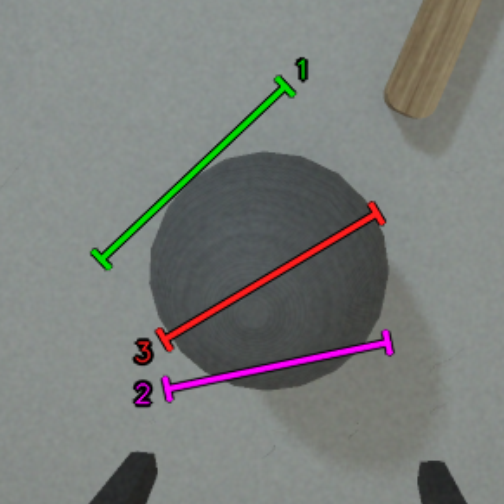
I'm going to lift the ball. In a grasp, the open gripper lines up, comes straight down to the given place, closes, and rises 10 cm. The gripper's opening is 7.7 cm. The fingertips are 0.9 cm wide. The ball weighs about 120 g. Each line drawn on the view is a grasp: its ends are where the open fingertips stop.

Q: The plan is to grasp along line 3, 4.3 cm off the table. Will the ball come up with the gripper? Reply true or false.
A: true
